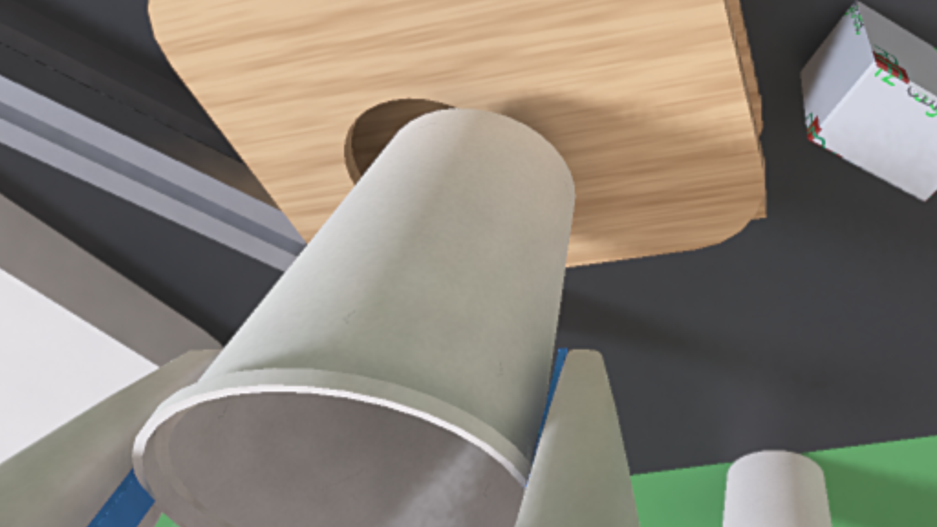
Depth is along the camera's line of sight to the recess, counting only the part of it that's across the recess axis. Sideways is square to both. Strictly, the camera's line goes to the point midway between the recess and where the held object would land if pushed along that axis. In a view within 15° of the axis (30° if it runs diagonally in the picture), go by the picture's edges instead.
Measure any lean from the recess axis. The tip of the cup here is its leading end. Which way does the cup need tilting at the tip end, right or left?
Right
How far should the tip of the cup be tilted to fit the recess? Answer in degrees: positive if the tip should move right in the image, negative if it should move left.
+2°
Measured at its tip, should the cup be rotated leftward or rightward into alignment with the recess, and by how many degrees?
Rightward, 2°
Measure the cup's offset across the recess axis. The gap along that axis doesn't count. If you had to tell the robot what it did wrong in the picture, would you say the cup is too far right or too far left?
I'd say it's too far right.
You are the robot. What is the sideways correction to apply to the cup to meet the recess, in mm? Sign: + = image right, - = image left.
-8.6 mm
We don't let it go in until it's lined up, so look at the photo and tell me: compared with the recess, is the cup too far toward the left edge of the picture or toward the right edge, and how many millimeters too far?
Toward the right edge, 8.6 mm
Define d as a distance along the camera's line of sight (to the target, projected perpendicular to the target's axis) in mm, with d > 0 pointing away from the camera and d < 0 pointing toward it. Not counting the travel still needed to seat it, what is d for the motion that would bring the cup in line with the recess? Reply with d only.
13.2
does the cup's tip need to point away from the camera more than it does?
no
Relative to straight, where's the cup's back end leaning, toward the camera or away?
It's leaning toward the camera.
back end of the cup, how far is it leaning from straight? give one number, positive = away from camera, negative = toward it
-2°
